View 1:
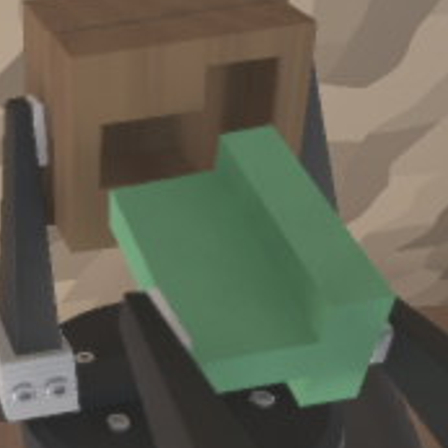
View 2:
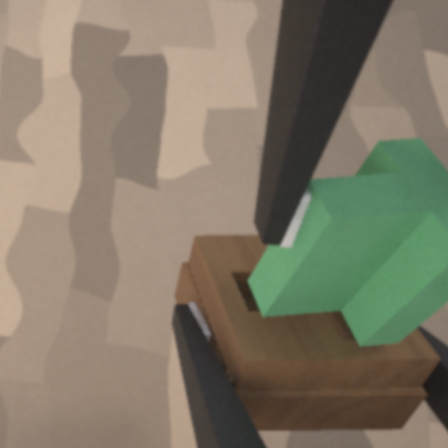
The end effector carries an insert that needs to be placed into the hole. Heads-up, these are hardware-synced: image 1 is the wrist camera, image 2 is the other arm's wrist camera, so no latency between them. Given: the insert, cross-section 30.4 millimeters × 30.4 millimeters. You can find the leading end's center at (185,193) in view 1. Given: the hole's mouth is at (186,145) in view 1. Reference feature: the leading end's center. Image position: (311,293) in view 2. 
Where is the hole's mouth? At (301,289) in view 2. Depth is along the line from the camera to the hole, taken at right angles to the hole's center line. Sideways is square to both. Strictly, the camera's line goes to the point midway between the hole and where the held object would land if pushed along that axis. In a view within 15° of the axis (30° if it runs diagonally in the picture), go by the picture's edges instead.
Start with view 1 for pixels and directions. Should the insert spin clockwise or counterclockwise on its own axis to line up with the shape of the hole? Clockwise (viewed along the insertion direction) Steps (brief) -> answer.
Across its leading end, its midline runs from (110,207) to (261,178)
Matched to the hole, that would run from (110,204) to (260,182)
So it's rolled about 4° counterclockwise
So: clockwise

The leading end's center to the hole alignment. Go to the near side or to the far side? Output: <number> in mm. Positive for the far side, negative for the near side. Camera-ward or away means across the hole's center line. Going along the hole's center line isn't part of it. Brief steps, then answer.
View 1: leading end at (185,193), hole at (186,145)
View 2: leading end at (311,293), hole at (301,289)
Let g be the gap along the axis, d the offset away from view 1's camera, and s the offset to the right in view 1
s ≈ -6.3 mm
In view 1 it looks 7.5 mm out along the axis: 0.63 g + 0.78 d + 0.02 s = 7.5
In view 2 it looks -0.2 mm out along the axis: 0.77 g - 0.21 d + 0.61 s = -0.2
Solving: g = 6.1 mm, d = 4.9 mm
So: -4.9

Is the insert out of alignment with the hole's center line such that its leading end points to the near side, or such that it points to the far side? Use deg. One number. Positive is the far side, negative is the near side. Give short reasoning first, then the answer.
Leading end at (185,193)
30 mm back along its center line: (253,315)
If it were straight, that would be at (259,287)
The difference has a component of 24.3 px to the far side
At about 4.22 px/mm, that's 24.3 / 4.22 = 5.8 mm
Its tail end leans asin(5.8 / 30) = 11° that way, so its leading end points to the near side
So: -11

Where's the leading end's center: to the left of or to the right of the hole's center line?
left

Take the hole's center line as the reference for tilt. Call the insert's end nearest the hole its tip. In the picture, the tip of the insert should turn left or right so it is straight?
left

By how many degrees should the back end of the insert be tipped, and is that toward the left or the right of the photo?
7°, toward the right.
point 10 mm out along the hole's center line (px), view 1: (208,170)
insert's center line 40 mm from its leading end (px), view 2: (390,194)
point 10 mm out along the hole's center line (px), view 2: (312,262)
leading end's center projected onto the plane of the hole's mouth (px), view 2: (304,309)
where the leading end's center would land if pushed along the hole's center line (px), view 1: (172,177)

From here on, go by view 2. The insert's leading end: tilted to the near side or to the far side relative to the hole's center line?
far side

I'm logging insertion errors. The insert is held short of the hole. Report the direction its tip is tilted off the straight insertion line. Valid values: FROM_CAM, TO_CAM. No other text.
FROM_CAM
